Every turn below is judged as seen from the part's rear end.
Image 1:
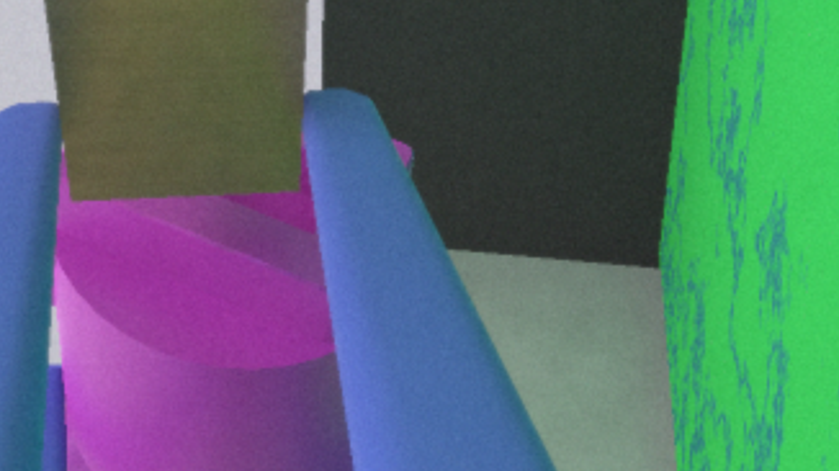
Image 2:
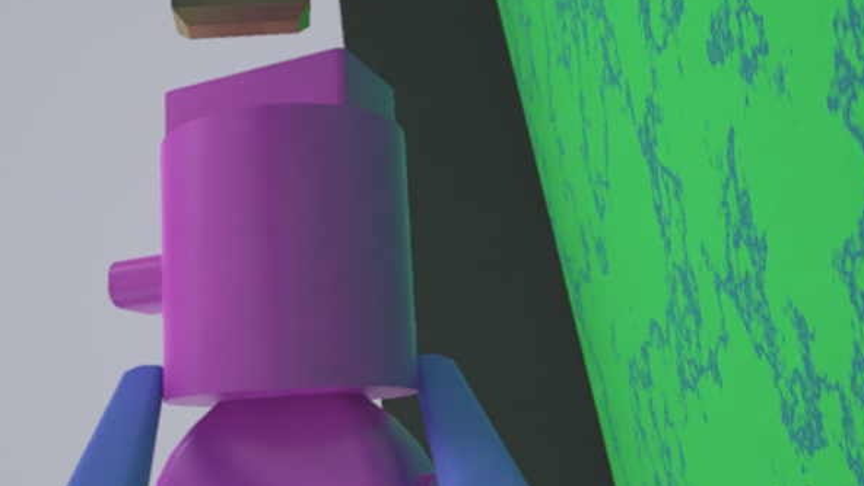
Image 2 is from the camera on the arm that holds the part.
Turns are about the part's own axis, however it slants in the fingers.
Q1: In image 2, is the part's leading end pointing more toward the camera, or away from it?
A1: Away
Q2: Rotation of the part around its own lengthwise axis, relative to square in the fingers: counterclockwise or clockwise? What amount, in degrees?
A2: Counterclockwise, 29 degrees
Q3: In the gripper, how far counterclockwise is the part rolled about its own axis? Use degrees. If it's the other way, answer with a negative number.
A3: 29
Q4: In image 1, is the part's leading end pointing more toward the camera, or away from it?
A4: Toward
